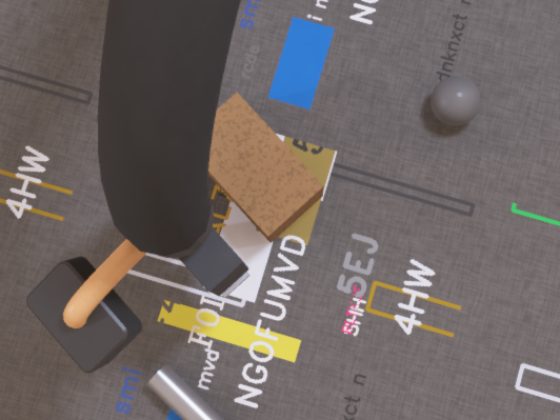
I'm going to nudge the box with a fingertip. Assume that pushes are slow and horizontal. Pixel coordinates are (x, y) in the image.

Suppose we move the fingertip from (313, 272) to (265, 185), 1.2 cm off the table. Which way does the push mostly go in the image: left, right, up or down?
up

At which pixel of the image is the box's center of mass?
(254, 169)

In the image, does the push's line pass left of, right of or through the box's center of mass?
Through it

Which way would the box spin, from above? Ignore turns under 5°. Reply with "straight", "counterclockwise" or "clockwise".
straight
